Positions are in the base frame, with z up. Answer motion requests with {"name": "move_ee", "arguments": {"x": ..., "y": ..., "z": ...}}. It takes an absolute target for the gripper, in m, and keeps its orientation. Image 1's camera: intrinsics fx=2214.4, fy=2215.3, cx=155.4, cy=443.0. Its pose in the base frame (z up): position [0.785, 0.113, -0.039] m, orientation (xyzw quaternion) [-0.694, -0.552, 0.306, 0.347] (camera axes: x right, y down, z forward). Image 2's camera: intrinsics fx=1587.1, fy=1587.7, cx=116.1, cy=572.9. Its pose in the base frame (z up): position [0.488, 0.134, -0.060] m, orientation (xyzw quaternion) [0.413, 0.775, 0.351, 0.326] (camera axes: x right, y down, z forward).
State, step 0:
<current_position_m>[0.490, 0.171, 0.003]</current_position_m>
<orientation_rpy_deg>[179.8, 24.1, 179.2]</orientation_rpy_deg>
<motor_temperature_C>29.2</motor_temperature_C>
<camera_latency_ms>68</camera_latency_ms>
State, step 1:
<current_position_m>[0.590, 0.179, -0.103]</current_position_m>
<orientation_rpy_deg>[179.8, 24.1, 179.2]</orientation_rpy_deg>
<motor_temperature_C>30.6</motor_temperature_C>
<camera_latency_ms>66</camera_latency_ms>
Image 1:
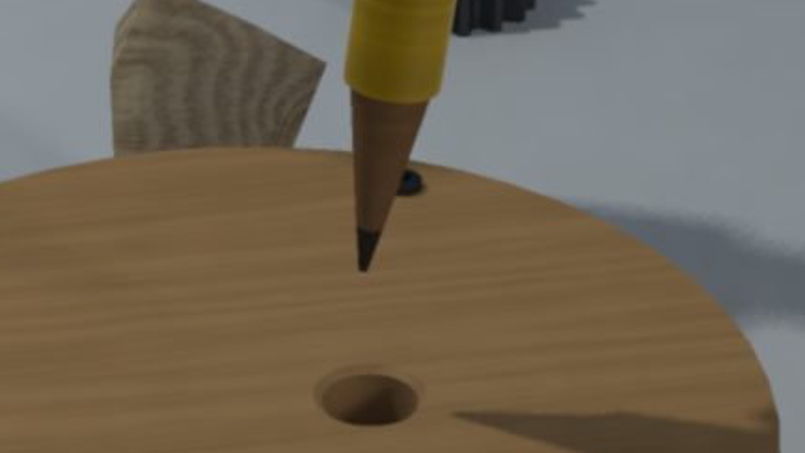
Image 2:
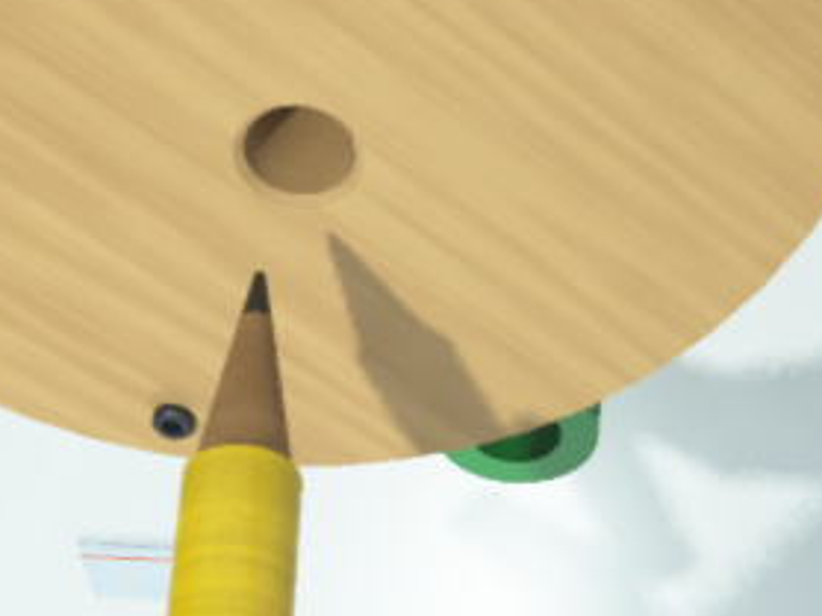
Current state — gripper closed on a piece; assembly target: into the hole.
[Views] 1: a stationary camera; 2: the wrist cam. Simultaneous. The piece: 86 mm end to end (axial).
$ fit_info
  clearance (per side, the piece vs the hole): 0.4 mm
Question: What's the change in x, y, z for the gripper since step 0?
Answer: [0.100, 0.008, -0.106]
